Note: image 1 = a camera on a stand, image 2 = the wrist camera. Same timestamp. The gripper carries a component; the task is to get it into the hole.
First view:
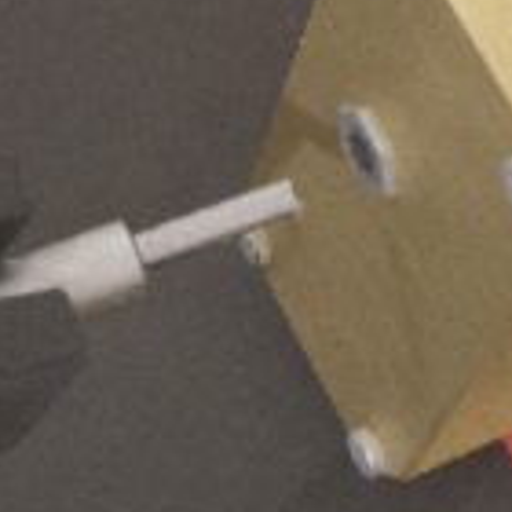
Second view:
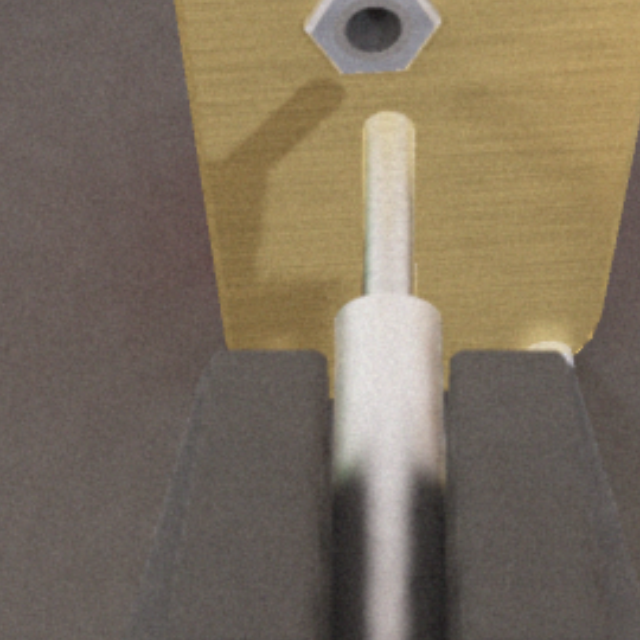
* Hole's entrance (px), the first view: (361, 152)
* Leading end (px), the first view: (296, 195)
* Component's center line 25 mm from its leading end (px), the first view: (69, 279)
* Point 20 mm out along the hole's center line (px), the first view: (188, 223)
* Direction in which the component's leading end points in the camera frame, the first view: [0.94, -0.34, 0.05]
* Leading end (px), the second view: (388, 122)
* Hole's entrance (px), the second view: (373, 29)
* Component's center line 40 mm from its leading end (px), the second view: (388, 606)
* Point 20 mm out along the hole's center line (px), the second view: (396, 216)
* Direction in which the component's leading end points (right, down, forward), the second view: [0.00, -0.91, 0.41]
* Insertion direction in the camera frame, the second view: [-0.09, -0.84, 0.54]
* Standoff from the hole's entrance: 7.4 mm
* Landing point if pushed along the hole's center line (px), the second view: (380, 58)
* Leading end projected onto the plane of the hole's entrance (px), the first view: (359, 169)

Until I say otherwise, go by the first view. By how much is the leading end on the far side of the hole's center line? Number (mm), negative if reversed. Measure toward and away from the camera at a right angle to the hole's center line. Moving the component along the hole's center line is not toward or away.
2.6

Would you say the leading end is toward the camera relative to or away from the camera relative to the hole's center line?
Away

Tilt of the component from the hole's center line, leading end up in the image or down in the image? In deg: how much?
Down, 2.0°

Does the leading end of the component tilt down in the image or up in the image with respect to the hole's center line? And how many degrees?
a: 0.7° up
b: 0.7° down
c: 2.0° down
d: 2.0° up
c

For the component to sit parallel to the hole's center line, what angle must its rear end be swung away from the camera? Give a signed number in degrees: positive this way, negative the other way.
-9.9

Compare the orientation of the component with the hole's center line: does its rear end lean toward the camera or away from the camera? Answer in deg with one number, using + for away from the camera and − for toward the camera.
9.9

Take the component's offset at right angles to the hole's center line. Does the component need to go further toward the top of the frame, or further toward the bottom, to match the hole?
Further toward the top

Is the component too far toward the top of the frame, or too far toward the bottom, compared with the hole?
Too far toward the bottom
